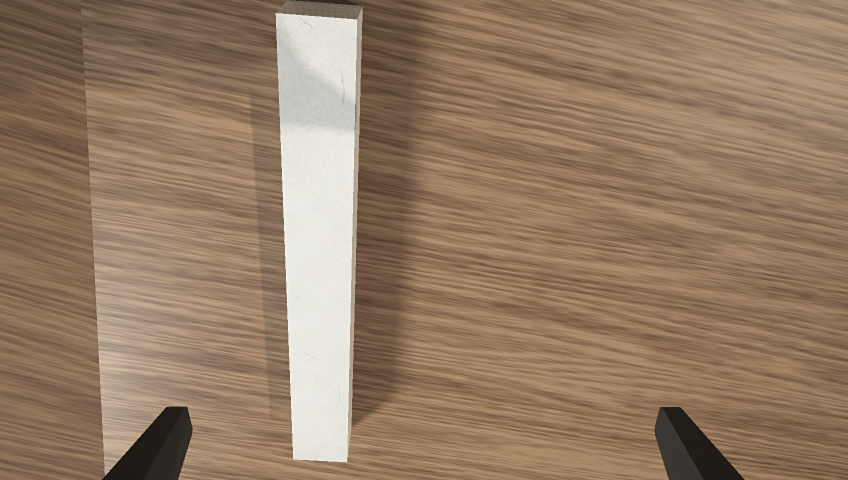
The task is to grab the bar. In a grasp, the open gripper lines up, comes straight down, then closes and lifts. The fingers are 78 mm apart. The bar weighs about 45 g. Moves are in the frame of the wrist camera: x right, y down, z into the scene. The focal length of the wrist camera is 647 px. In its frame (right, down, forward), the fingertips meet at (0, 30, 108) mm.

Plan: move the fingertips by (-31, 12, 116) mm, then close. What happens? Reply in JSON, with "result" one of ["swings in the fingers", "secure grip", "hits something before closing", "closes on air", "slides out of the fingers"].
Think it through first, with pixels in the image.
Open fingertips: (222, 361) and (447, 361)
Their height above the table: 7 mm
Way in: clear.
The fingers overlap it by 9 mm from their tips.
Width at the pads: 19 mm
Once gripped, the pads press on it head-on.
Weight: about 45 g
Center of mass: (322, 269), 39 mm horizontally from the middle of where it's gripped
The pads can hold that.
Answer: {"result": "secure grip"}

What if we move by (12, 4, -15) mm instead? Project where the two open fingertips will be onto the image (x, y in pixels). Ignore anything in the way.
(236, 472) and (780, 472)
